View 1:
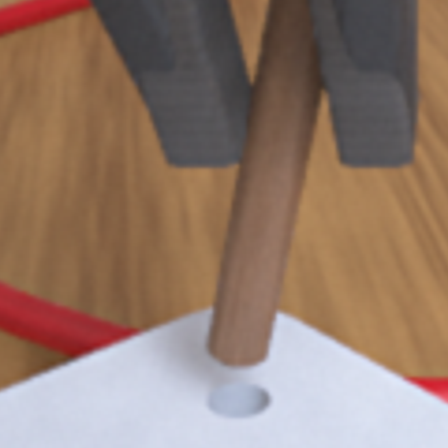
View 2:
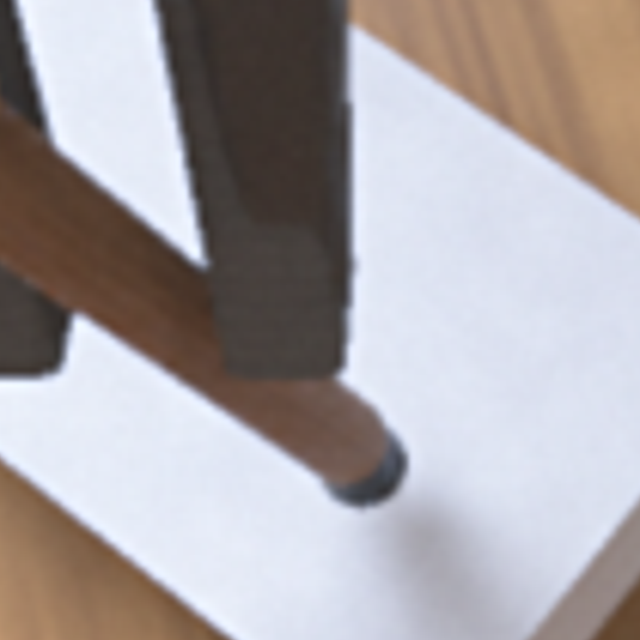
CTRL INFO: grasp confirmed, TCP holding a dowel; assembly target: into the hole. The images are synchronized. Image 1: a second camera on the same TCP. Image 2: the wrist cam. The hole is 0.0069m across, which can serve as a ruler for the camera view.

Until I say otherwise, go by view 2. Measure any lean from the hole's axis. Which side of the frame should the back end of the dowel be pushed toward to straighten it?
Right

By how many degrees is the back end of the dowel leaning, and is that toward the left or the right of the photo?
10°, toward the left.

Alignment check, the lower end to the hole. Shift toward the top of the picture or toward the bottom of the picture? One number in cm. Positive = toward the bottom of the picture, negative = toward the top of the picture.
0.0
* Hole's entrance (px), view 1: (238, 400)
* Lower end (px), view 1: (236, 353)
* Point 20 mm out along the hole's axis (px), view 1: (235, 237)
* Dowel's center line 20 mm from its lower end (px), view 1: (268, 190)
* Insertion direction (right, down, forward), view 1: [-0.10, 0.88, 0.47]
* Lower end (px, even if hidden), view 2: (348, 443)
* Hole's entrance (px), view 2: (362, 464)
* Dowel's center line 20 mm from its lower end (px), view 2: (228, 354)
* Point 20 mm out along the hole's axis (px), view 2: (302, 382)
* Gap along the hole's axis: 0.6 cm
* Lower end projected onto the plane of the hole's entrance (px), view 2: (364, 465)
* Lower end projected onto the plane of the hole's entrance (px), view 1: (237, 399)
